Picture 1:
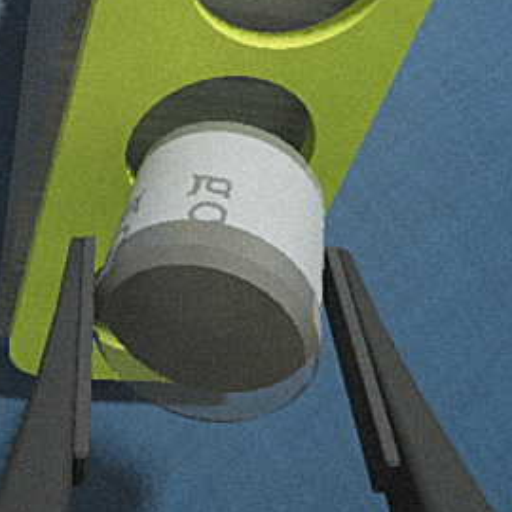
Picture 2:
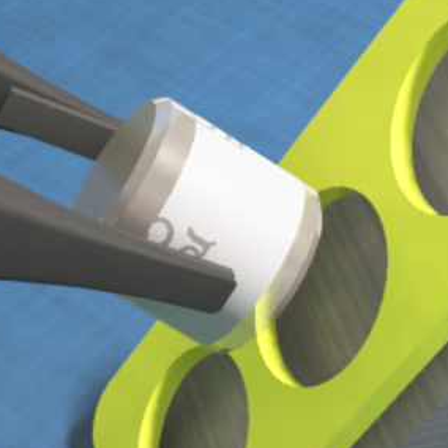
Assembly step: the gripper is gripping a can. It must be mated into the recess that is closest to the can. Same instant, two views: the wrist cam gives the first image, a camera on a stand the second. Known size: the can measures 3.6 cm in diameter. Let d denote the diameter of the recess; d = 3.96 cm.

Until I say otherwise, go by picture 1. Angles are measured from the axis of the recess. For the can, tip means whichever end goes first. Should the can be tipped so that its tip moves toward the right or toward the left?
Its tip should move toward the left.
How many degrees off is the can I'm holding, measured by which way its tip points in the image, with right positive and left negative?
16.4°
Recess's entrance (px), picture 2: (318, 285)
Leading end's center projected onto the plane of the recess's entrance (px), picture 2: (314, 287)
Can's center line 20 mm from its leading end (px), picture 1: (214, 268)
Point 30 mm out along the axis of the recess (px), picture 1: (255, 273)
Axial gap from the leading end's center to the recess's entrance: 10.8 mm
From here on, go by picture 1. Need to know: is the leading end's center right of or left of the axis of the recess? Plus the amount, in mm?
0.8 mm left
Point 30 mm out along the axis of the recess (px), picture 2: (190, 248)
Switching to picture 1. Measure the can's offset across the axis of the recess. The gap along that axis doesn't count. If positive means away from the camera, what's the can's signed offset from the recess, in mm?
+0.7 mm
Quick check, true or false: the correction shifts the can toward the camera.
True
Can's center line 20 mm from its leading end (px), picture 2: (183, 222)
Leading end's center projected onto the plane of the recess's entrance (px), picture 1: (218, 155)
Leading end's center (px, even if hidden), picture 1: (228, 194)
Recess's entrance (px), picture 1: (221, 152)
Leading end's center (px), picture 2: (270, 275)
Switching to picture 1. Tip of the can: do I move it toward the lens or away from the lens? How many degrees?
Toward the lens, 12.6°
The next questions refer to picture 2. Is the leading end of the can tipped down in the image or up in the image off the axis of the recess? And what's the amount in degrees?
14.3° down
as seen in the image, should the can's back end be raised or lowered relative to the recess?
it should be lowered.
